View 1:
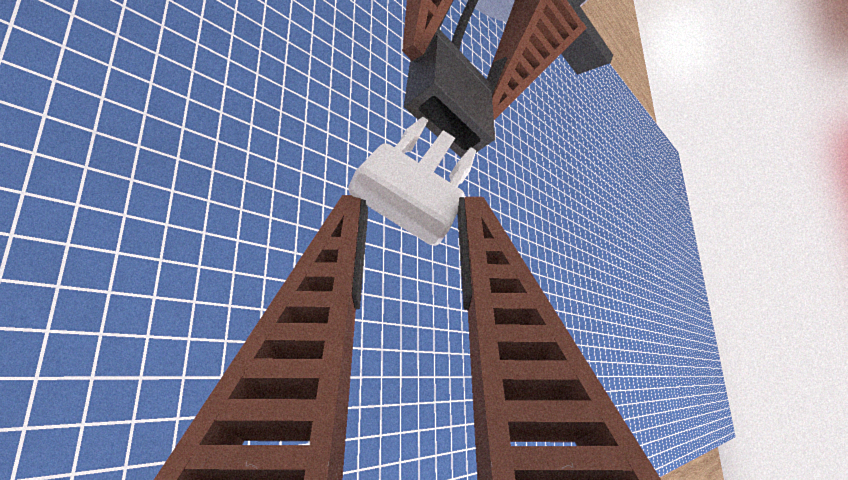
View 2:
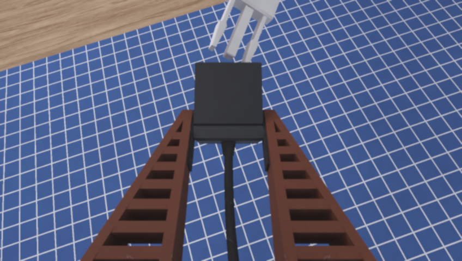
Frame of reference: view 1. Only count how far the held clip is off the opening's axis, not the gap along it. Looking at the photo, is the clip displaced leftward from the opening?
Yes
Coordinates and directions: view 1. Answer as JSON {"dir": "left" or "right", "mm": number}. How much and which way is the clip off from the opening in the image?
{"dir": "left", "mm": 1.7}
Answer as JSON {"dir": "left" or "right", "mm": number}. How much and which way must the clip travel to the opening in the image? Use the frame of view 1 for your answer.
{"dir": "right", "mm": 1.7}
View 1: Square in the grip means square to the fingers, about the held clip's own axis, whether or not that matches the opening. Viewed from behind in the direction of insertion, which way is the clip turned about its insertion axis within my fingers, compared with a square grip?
Clockwise
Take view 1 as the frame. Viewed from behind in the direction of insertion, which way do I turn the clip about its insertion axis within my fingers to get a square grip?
Anticlockwise
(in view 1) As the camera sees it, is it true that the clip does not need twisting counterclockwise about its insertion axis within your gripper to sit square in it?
No
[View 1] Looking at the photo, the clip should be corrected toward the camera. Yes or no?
Yes
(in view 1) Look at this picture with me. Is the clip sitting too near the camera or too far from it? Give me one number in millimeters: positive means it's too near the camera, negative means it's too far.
-1.6 mm
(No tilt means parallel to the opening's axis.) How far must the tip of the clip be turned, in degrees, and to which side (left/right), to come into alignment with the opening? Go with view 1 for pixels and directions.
14 degrees, left
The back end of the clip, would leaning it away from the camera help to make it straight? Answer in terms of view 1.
Yes
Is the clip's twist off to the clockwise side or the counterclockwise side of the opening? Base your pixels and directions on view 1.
counterclockwise
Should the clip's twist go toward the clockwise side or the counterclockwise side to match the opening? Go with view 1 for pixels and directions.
clockwise
